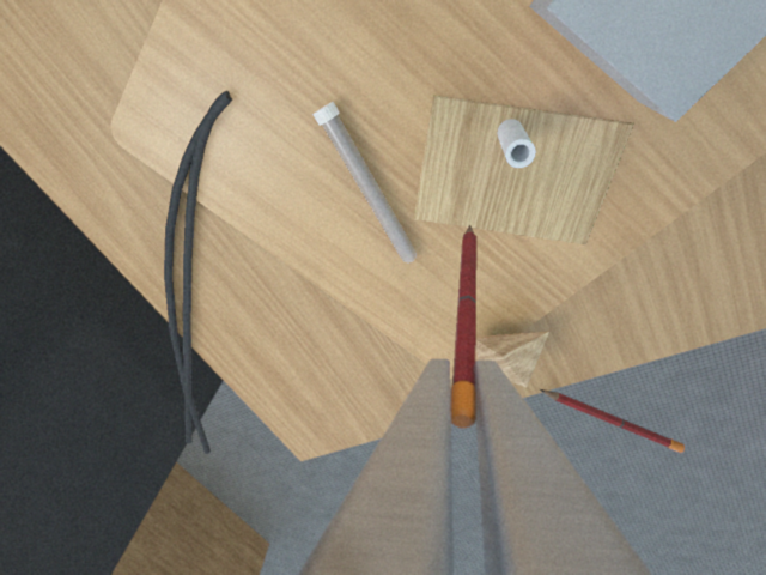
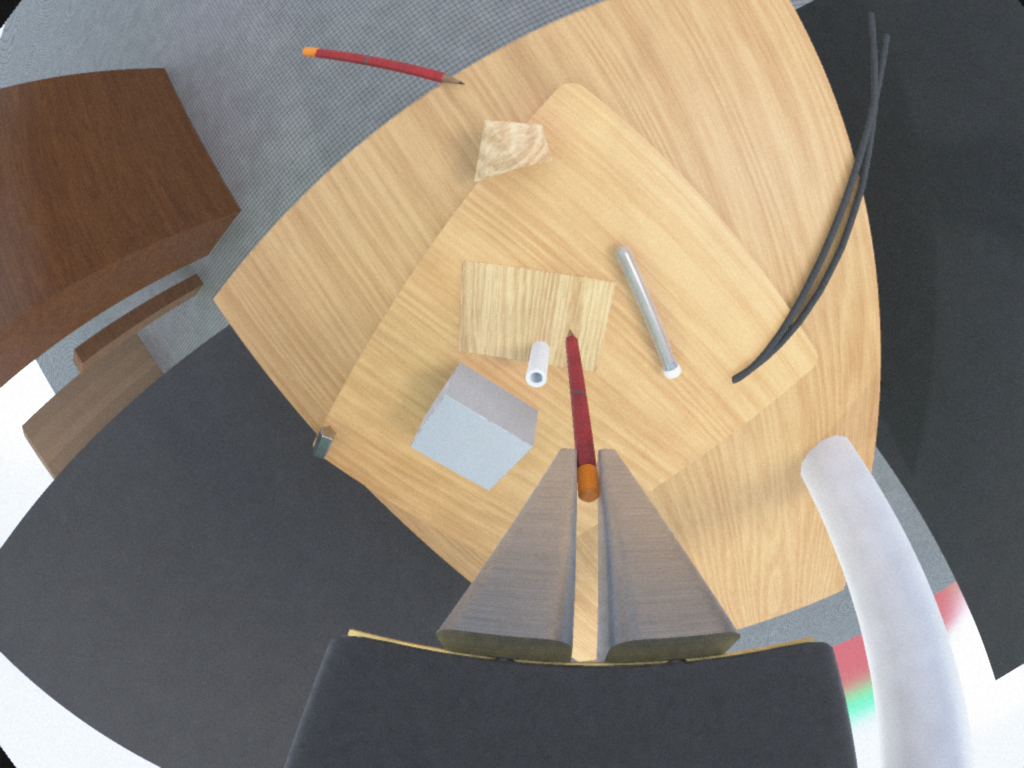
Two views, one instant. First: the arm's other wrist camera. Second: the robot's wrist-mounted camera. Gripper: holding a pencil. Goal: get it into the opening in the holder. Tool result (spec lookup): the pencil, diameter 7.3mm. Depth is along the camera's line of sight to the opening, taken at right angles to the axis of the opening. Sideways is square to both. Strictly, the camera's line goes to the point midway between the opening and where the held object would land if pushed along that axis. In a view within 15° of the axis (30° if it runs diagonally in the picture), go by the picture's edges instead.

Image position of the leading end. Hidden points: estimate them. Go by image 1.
[469, 225]
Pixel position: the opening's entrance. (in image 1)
[520, 153]
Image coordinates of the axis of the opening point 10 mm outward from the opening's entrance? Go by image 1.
[523, 160]
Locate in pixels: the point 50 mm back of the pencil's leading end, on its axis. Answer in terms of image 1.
[467, 276]
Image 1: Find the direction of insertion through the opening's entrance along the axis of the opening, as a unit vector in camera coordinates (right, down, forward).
[0.12, -0.54, 0.84]
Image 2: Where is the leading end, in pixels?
[569, 329]
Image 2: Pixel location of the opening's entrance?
[536, 378]
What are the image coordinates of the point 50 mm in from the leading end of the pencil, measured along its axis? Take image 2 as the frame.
[575, 373]
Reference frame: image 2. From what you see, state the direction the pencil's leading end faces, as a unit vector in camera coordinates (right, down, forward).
[0.05, -0.55, 0.84]
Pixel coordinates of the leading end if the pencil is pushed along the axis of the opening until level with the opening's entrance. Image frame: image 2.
[569, 328]
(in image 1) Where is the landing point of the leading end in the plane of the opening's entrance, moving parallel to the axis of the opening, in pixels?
[469, 224]
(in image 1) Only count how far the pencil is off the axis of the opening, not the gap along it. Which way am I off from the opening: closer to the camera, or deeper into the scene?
Deeper into the scene.
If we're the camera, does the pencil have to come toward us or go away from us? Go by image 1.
toward us
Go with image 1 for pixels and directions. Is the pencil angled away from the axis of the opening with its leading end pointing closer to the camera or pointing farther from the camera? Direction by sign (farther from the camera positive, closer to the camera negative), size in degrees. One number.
1
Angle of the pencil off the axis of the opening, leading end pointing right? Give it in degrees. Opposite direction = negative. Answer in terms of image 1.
3
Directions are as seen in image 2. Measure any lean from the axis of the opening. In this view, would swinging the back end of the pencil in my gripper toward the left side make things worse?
No
